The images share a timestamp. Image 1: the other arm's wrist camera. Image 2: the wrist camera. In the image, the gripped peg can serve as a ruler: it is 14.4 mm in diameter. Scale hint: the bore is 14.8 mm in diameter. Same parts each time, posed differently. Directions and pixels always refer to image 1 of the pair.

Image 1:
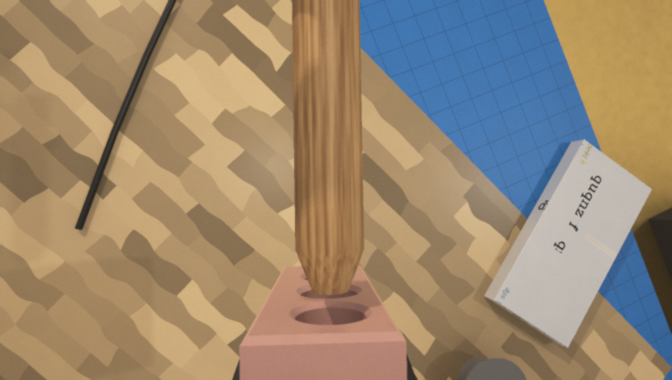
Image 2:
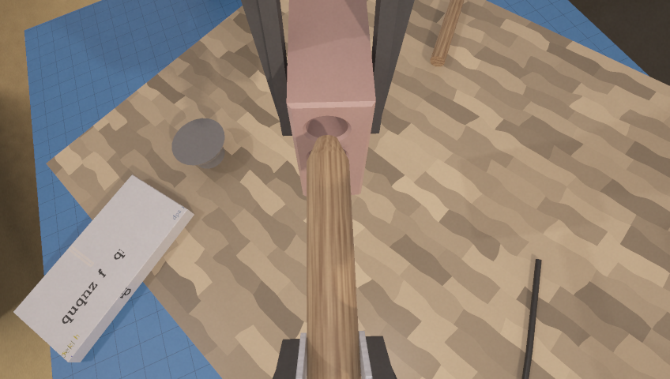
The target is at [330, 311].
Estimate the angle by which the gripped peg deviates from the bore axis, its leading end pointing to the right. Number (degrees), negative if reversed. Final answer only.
0

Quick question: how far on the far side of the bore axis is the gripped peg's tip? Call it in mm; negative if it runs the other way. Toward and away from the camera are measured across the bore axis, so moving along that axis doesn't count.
0.0

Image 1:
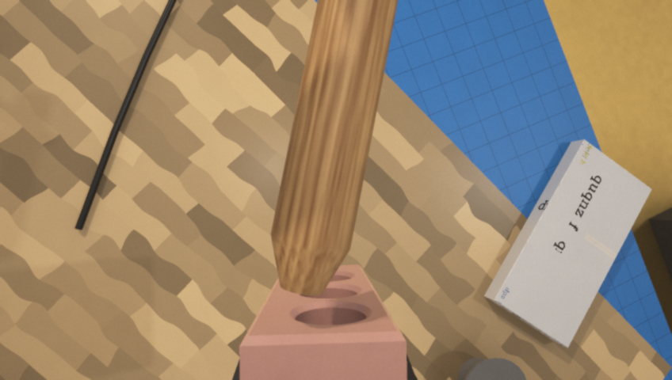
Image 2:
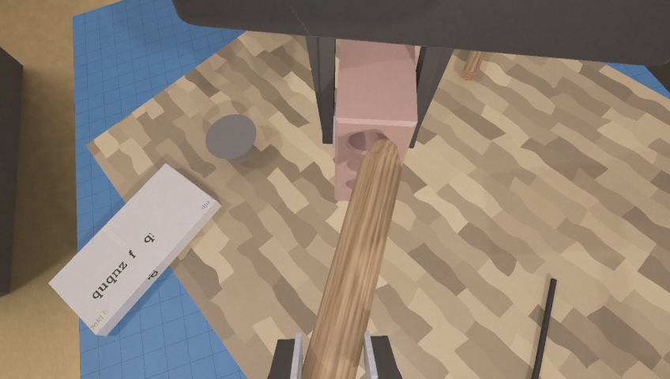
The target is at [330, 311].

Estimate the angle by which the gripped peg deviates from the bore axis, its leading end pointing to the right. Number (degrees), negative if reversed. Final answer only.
-12

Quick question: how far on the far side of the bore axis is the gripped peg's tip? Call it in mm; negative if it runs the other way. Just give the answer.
-11.6

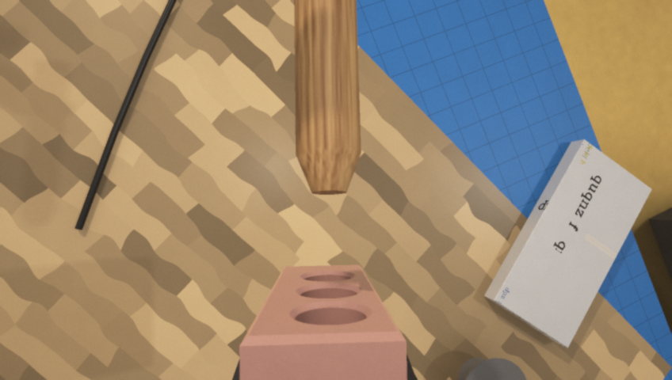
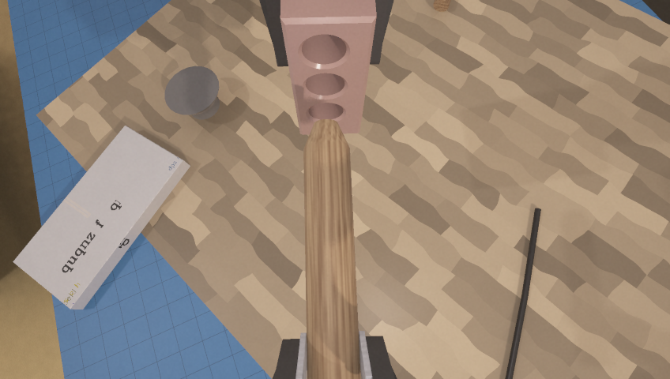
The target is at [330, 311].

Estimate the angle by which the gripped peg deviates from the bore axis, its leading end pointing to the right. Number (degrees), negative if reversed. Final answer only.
0

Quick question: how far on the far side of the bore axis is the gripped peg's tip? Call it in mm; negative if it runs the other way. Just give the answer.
2.7

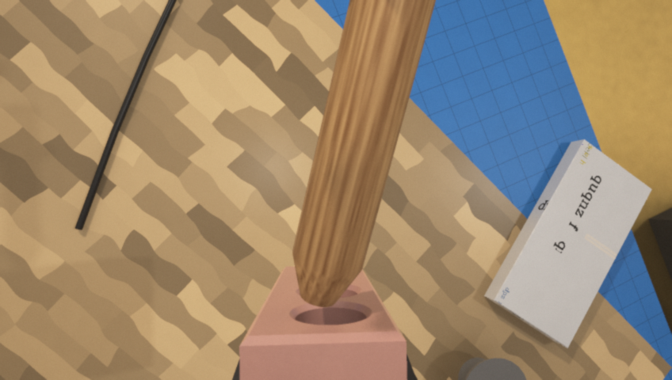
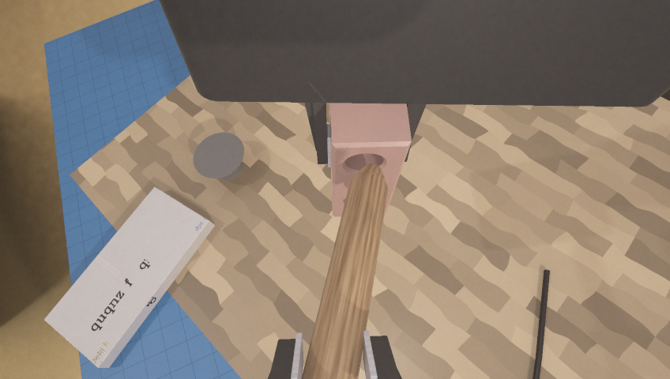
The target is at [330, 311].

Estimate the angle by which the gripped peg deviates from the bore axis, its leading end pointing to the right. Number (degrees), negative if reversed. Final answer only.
-14

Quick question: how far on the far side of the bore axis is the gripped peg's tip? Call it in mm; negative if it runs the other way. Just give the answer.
-1.0
